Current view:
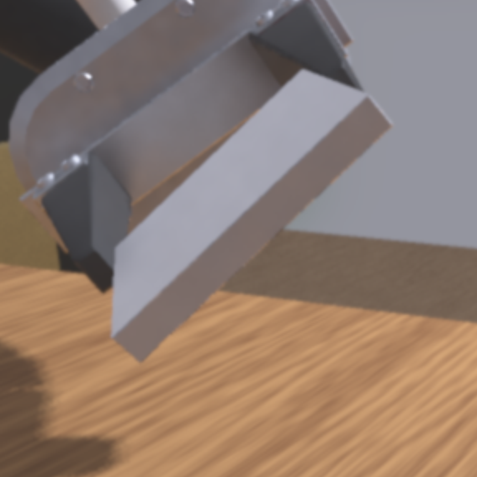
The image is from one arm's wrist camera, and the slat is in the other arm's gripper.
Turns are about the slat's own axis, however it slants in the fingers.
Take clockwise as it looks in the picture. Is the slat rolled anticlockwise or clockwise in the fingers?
anticlockwise
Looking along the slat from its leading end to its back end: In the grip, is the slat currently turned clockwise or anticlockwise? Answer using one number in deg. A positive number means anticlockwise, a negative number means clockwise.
7
